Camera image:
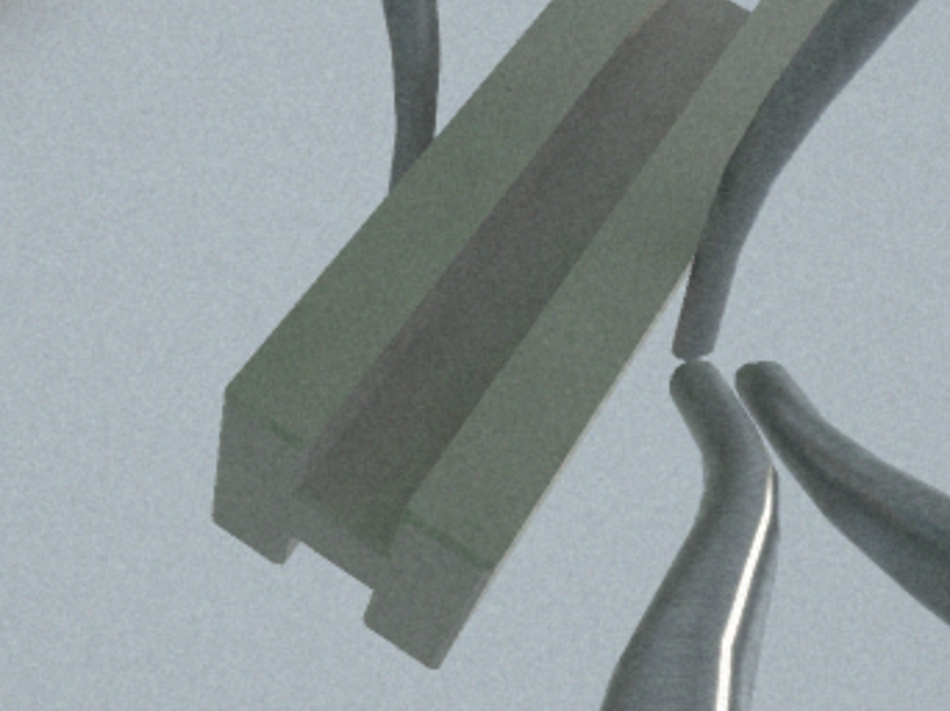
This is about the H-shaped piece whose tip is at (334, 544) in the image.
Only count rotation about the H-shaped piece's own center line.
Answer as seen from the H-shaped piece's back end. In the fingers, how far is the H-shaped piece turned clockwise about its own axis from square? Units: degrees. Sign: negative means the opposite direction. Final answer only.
-17

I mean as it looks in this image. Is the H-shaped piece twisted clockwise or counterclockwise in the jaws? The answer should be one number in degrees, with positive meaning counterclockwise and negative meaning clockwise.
-17

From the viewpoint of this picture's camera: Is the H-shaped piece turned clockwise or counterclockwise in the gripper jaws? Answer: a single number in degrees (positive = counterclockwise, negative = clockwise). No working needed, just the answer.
-17
